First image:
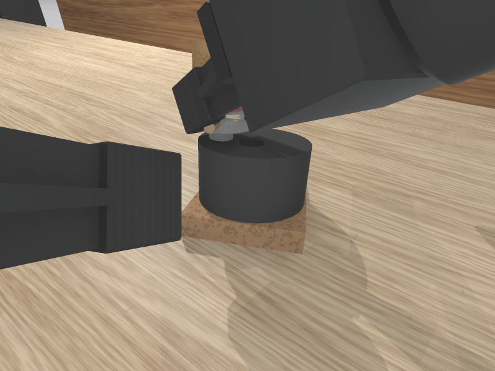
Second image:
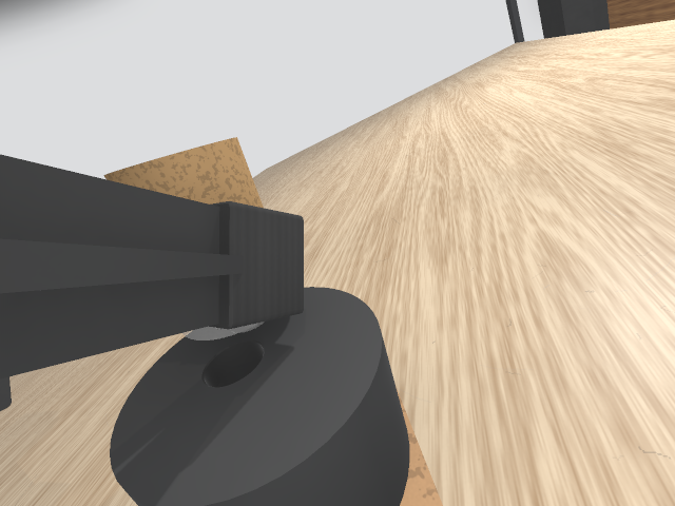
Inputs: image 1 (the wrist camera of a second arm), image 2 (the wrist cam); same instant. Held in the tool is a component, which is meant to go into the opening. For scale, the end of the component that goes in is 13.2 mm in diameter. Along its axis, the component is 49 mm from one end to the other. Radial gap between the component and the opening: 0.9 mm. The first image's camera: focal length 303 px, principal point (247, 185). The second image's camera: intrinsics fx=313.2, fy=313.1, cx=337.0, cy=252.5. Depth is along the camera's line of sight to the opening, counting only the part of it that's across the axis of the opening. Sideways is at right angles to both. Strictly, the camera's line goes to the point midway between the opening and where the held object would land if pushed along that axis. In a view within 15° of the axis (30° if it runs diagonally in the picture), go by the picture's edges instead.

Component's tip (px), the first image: (221, 138)
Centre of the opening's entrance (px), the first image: (251, 142)
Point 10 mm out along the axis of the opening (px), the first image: (252, 124)
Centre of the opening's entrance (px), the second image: (233, 361)
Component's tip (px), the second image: (250, 319)
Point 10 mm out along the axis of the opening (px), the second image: (217, 329)
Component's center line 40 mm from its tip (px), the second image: (190, 189)
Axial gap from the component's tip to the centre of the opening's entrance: 0.2 mm
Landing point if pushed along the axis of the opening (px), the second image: (250, 319)
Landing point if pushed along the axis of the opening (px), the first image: (221, 138)

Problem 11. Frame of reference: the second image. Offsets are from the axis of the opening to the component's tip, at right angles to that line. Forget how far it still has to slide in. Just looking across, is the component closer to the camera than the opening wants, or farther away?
farther away

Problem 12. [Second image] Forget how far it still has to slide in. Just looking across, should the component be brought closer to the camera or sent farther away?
closer

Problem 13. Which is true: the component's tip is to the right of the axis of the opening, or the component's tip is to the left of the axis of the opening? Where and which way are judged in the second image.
Right

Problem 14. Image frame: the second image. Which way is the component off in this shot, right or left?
It's off to the right.

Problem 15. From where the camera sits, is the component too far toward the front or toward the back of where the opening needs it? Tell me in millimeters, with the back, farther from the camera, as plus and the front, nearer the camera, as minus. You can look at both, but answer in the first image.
+5.5 mm

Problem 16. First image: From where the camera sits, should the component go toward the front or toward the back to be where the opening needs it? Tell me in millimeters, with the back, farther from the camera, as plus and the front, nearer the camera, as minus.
-5.5 mm

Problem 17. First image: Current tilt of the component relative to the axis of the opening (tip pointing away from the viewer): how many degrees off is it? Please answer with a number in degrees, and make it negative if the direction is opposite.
0
